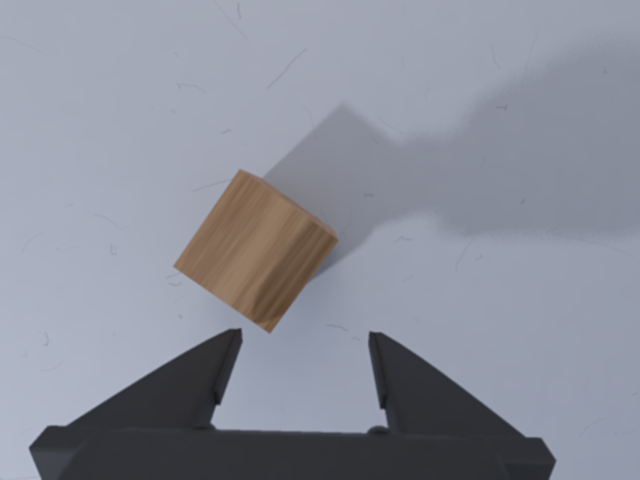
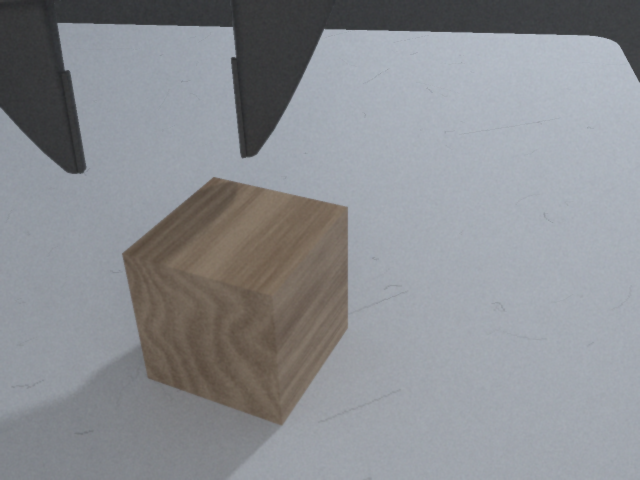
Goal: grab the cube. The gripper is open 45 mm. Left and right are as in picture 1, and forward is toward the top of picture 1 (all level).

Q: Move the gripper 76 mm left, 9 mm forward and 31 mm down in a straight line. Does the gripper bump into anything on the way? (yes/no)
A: yes
